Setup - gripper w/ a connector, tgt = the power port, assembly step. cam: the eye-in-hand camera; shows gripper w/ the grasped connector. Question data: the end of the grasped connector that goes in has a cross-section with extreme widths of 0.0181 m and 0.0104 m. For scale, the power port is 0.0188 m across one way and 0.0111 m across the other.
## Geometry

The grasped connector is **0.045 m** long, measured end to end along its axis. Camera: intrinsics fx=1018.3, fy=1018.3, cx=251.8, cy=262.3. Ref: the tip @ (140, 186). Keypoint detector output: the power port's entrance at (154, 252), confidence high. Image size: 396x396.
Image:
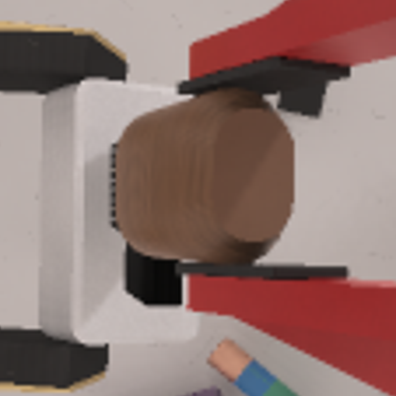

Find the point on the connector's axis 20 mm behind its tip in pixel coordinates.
(182, 182)
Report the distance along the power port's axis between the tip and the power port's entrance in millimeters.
7.7 mm
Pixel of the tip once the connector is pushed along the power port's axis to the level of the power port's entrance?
(120, 188)
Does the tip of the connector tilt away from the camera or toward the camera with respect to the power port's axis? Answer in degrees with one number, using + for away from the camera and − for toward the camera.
9
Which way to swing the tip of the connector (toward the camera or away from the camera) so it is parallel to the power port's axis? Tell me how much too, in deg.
toward, 9°
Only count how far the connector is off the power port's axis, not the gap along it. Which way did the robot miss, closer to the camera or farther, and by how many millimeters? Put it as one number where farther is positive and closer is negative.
-5.9 mm
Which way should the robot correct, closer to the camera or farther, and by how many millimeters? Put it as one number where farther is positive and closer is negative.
+5.9 mm
